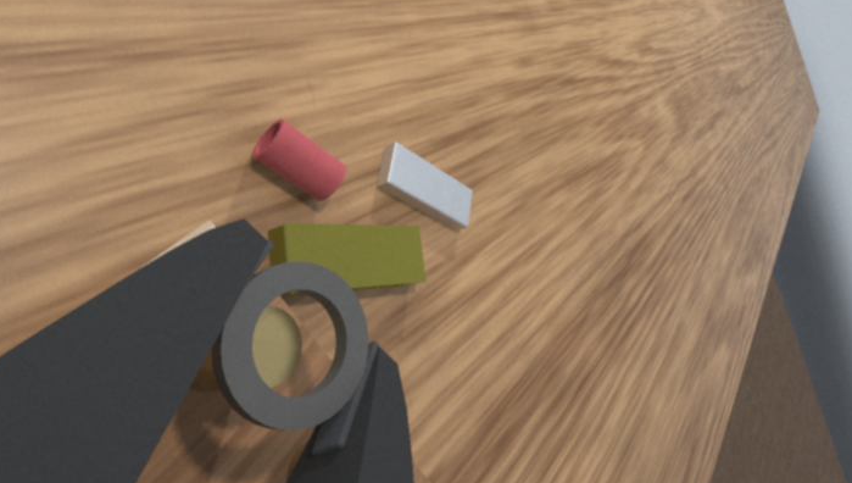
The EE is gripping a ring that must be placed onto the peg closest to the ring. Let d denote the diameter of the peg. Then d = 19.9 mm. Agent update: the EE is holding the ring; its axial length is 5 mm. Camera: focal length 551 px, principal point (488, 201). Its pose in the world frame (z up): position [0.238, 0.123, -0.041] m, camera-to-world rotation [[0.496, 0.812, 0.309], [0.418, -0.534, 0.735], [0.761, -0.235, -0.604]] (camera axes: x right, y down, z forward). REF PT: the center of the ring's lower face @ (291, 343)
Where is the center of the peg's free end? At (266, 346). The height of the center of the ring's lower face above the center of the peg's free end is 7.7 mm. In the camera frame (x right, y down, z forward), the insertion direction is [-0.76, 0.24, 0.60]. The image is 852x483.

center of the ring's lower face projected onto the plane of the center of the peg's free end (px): (275, 346)

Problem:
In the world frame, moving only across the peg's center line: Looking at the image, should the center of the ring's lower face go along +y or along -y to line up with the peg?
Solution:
-y
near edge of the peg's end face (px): (225, 352)

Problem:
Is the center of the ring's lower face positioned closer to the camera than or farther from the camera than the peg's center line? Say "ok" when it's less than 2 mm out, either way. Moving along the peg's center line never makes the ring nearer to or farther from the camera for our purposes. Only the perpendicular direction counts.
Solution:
farther

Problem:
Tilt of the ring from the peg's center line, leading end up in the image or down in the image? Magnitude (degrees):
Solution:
up, 0.4°
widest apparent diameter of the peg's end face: 84 px
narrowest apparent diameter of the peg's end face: 75 px

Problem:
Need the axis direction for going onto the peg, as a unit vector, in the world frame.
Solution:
[0.00, 0.00, -1.00]

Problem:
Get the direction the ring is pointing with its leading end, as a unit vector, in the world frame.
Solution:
[0.00, 0.00, -1.00]
